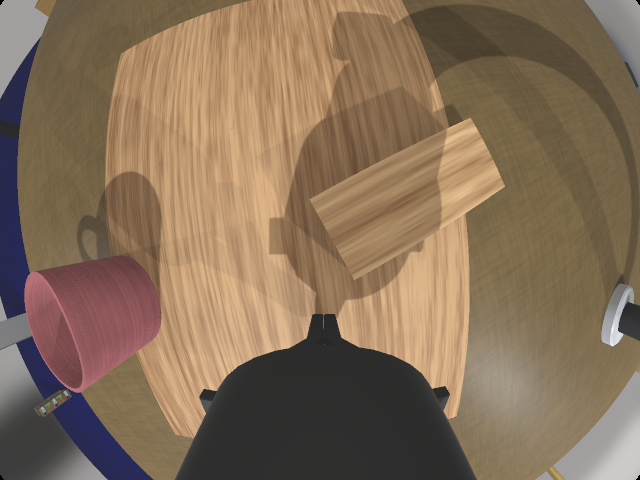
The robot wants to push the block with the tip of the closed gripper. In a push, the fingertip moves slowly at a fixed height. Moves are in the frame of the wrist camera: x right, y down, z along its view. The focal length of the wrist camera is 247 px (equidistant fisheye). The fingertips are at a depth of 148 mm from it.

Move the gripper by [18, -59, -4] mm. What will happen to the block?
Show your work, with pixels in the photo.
The push goes from [323, 323] to [354, 228].
In the photo, it goes mostly up.
The center of mass is at [412, 192].
The push's line passes left of the center of mass.
Pushing up, left of the center of mass, turns it clockwise.
Answer: It slides, and turns clockwise by about 10° (seen from above).
